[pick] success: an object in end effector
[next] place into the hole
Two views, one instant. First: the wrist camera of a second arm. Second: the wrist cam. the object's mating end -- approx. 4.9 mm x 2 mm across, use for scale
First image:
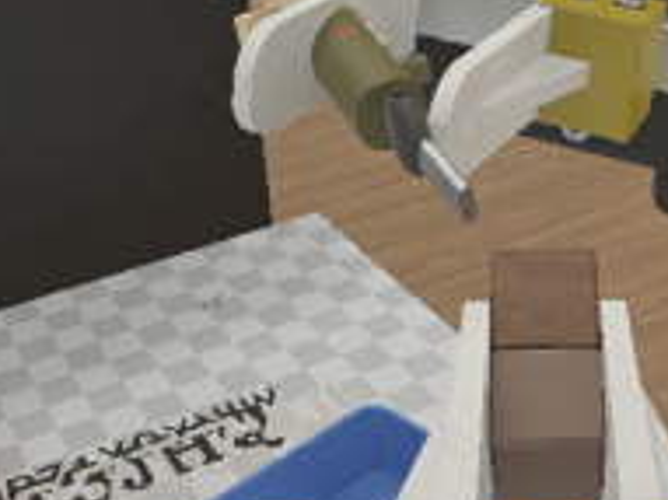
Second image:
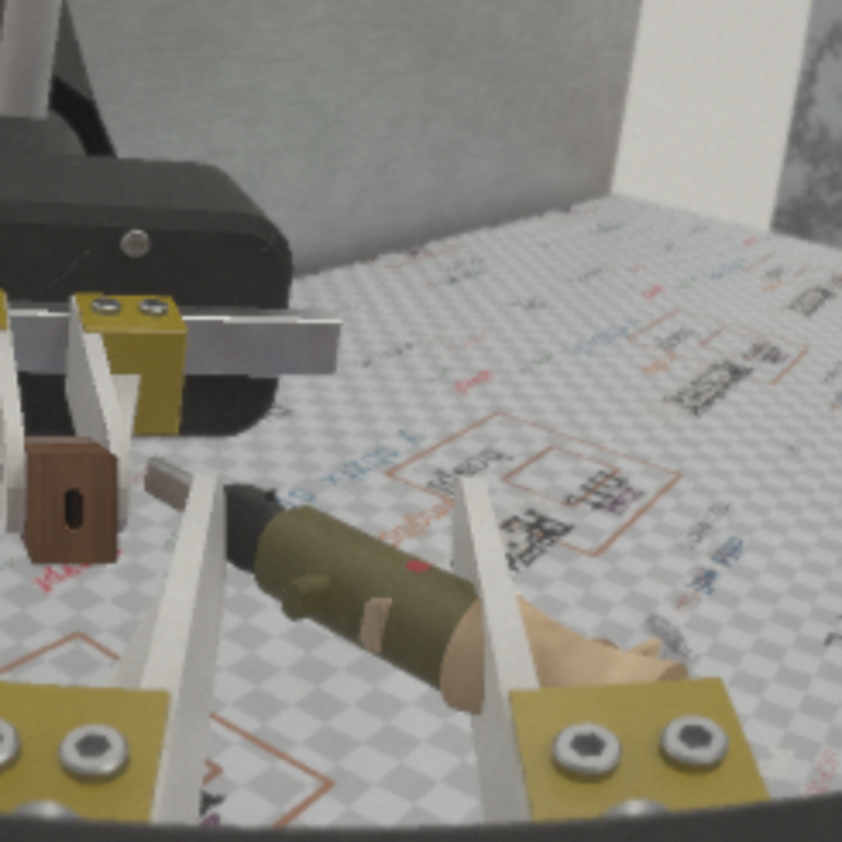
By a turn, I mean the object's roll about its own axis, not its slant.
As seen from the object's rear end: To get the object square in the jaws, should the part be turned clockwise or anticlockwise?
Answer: Anticlockwise
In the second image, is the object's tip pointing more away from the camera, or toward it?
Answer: Away
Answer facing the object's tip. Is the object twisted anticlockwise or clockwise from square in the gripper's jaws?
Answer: Anticlockwise
